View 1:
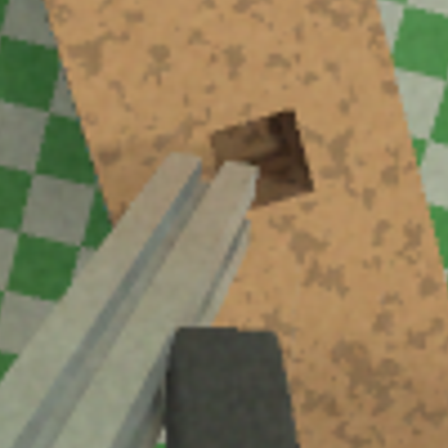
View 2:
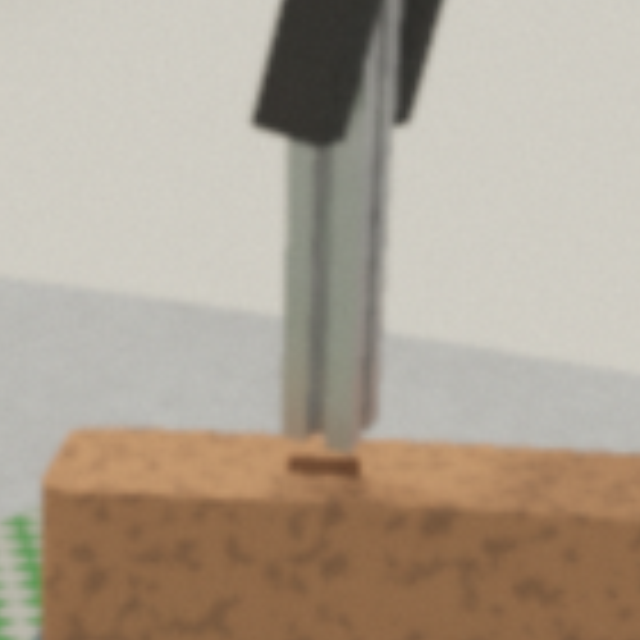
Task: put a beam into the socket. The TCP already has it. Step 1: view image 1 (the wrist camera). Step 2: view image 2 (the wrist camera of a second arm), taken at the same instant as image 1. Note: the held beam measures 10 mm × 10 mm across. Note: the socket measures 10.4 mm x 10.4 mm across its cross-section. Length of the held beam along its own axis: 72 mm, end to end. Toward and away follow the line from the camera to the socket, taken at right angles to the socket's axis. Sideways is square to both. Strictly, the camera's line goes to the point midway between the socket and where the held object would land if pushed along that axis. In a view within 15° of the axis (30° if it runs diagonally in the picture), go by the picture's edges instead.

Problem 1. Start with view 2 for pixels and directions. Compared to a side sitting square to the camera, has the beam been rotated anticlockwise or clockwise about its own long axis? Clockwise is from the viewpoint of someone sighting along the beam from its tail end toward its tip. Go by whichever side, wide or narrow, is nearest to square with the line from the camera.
Clockwise

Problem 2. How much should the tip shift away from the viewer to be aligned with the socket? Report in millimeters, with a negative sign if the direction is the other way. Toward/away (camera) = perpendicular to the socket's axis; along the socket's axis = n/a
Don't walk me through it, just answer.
+7.4

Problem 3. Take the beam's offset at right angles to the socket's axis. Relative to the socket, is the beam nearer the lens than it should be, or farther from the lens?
Nearer

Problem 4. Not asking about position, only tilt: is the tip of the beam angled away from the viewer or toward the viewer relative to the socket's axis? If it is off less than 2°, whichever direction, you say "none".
Away

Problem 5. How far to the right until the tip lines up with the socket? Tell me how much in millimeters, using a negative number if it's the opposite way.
-0.6

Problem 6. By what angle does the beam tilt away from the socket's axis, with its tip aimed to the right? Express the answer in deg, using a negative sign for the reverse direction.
+1

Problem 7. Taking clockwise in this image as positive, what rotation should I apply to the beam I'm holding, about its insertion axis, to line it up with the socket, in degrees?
-22°

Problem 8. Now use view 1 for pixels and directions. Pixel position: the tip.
(209, 200)

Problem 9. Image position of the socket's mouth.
(261, 162)

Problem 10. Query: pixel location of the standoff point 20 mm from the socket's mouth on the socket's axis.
(288, 206)

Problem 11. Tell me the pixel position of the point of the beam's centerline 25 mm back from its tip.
(160, 282)

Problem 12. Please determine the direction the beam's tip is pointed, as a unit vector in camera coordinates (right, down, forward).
[0.19, -0.30, 0.93]

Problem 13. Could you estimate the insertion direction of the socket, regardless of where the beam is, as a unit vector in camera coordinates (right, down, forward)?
[-0.10, -0.24, 0.97]

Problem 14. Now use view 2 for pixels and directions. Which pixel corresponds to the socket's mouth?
(323, 465)

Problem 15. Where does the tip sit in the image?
(330, 428)

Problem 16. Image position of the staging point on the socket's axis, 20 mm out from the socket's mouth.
(330, 324)

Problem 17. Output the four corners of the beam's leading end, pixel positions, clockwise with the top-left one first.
(311, 403), (378, 419), (349, 454), (280, 436)

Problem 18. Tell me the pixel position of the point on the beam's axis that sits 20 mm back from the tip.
(334, 295)

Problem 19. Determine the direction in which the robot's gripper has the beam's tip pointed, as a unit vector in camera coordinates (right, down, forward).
[-0.03, 0.79, 0.61]

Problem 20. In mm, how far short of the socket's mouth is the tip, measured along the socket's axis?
7.2 mm

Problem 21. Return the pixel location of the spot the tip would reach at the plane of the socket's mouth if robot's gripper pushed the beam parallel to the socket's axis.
(327, 479)

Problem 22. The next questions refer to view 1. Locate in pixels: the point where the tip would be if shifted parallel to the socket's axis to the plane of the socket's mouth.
(202, 185)
